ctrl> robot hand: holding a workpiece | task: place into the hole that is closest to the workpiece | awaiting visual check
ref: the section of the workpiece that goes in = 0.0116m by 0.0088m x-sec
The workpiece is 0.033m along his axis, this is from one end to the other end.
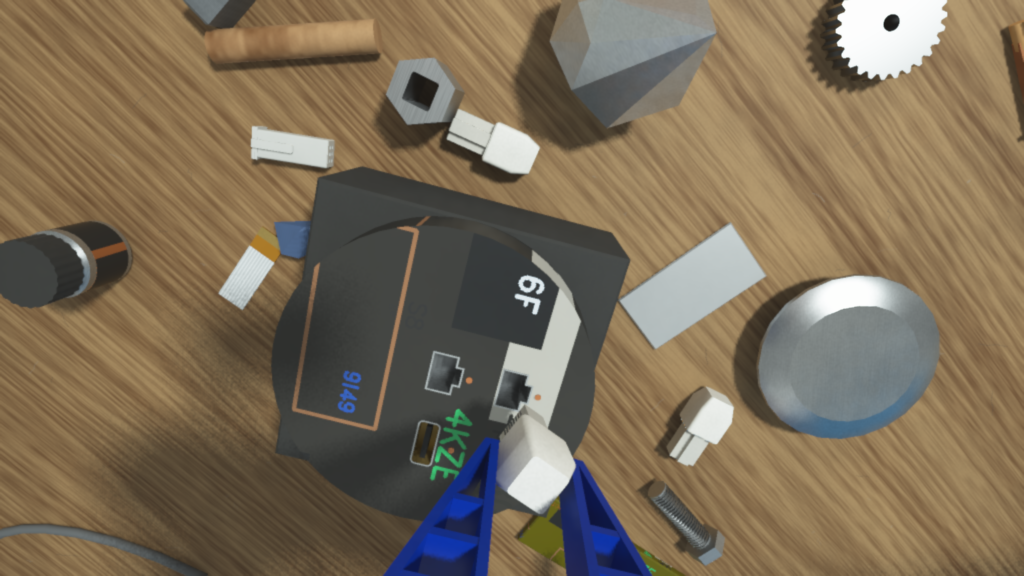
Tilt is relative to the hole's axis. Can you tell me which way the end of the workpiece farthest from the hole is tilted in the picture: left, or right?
Right
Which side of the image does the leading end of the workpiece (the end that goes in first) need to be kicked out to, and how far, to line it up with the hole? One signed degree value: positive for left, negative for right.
-8°
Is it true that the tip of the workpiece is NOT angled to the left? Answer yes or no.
no
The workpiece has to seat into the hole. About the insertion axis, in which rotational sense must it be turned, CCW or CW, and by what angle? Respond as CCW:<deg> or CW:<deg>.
CCW:24
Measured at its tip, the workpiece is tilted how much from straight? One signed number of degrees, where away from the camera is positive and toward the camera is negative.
+8°
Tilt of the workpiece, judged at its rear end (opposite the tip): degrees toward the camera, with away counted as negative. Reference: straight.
8°
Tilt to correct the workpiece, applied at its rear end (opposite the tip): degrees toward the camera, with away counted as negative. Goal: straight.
-8°
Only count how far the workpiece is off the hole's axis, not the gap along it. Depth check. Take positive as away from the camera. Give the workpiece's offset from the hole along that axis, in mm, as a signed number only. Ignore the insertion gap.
+1.2
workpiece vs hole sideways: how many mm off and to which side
3.7 mm, right
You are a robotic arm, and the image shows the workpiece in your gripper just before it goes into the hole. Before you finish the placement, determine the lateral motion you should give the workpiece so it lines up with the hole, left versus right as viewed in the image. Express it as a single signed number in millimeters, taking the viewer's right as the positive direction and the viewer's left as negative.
-3.7 mm
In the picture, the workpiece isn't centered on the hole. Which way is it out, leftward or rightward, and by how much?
Rightward, 3.7 mm
